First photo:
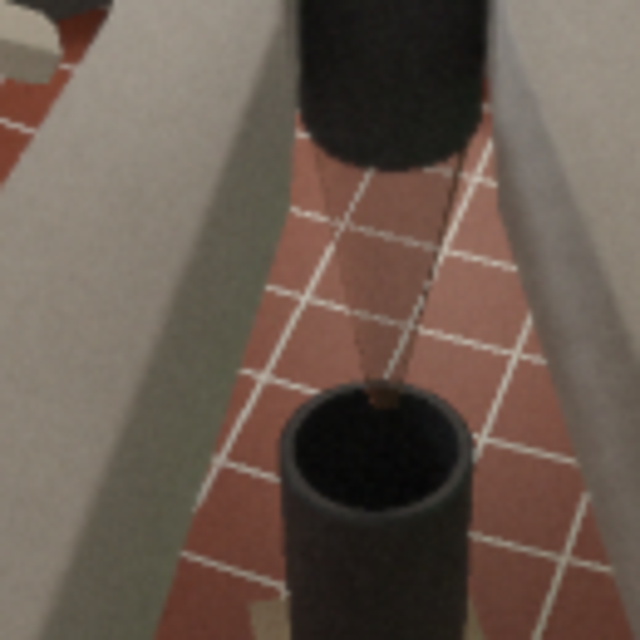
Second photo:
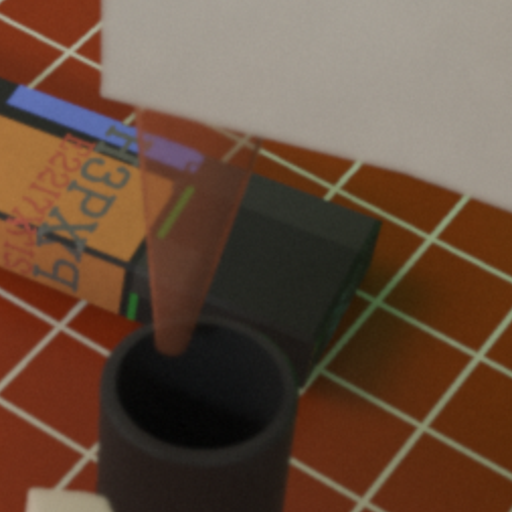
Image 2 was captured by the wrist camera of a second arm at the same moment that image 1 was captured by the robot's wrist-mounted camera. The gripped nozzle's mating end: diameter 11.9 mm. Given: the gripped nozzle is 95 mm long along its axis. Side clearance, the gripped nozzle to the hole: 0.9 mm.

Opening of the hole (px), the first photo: [376, 447]
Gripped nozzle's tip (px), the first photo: [383, 398]
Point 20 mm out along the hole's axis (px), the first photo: [374, 286]
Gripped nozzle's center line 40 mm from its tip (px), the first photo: [392, 41]
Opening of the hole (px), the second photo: [199, 384]
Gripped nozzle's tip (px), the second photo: [171, 344]
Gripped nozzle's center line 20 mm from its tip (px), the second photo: [195, 162]
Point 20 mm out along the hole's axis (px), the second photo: [214, 210]
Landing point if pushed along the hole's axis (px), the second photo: [169, 372]
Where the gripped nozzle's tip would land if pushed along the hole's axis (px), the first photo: [383, 423]
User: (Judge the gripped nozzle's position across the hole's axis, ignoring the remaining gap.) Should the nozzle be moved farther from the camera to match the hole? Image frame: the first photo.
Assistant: No
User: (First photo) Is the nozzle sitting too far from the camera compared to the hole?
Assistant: Yes
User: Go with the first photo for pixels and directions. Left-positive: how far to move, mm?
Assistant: 0.6 mm
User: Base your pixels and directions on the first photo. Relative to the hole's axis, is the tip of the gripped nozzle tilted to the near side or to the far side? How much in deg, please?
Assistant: Far side, 2 degrees
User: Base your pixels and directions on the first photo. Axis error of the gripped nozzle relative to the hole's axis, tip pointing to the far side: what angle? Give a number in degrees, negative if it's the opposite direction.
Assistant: 2
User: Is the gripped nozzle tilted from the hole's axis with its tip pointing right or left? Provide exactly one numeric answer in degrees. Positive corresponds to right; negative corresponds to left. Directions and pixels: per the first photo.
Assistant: -1
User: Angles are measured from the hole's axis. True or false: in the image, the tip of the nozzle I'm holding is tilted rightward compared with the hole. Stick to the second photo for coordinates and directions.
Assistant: False
